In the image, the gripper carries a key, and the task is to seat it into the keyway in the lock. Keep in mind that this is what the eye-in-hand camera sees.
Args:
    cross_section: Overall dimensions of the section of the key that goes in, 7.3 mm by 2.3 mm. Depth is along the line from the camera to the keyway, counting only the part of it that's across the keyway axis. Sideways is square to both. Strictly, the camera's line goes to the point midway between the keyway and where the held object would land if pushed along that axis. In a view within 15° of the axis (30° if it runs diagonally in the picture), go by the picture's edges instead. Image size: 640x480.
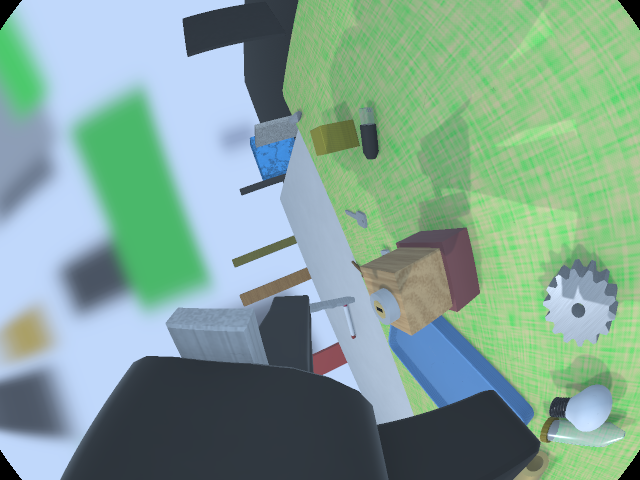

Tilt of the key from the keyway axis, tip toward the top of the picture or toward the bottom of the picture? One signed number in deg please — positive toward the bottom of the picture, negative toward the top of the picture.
14
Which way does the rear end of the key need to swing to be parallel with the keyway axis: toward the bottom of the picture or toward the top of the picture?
Down
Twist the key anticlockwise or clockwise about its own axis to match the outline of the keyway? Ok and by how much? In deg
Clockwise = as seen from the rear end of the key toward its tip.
Unclear from this view: probably between 2° anticlockwise and 44° anticlockwise. A closer look or another angle would help.
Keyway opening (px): x=379, y=309
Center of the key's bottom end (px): x=354, y=299
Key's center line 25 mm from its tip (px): x=316, y=307
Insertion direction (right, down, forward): [0.90, -0.36, 0.26]
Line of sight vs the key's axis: 72°
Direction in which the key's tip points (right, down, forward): [0.97, -0.13, 0.21]
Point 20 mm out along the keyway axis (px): x=352, y=324
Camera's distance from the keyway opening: 15.5 cm
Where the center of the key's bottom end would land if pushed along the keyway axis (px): x=368, y=292
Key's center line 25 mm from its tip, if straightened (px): x=319, y=316
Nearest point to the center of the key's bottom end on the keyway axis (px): x=365, y=317
